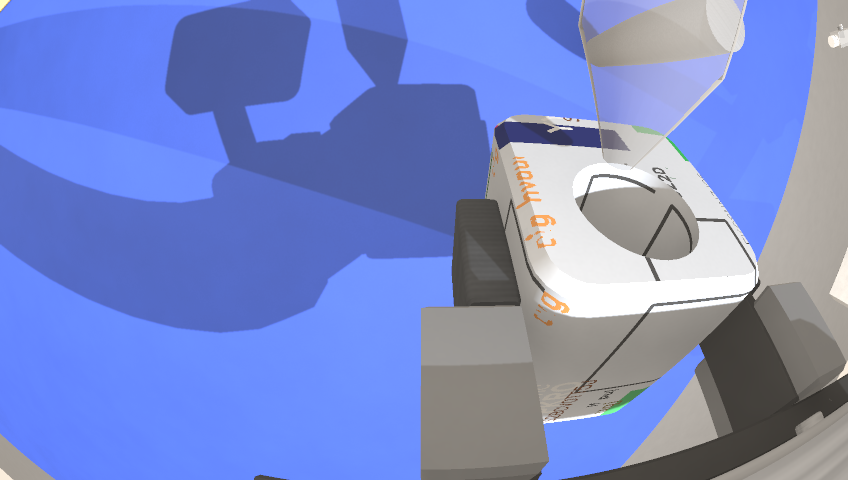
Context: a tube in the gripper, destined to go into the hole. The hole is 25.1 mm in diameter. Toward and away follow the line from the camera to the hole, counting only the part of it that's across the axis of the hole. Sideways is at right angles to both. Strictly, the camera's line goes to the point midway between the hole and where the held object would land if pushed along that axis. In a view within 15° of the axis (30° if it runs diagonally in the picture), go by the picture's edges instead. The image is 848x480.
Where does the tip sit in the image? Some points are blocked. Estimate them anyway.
(618, 160)
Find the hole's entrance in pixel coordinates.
(638, 205)
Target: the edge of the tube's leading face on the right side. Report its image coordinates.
(633, 167)
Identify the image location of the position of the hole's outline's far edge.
(649, 173)
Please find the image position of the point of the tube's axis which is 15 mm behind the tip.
(642, 83)
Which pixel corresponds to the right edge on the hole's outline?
(699, 237)
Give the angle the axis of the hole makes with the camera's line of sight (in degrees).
58
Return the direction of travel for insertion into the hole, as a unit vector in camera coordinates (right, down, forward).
[0.00, 0.69, 0.72]
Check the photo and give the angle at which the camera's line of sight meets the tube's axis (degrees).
63
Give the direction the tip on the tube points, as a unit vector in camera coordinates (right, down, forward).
[0.00, 0.70, 0.72]
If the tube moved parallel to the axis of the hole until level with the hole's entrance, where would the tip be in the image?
(610, 179)
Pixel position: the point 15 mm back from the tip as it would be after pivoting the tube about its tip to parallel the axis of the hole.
(643, 83)
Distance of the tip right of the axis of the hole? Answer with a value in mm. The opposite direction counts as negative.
-6.6
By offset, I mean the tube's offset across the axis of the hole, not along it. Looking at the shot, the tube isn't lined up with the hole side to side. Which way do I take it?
Right
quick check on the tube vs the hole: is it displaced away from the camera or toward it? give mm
away from the camera, 3.6 mm
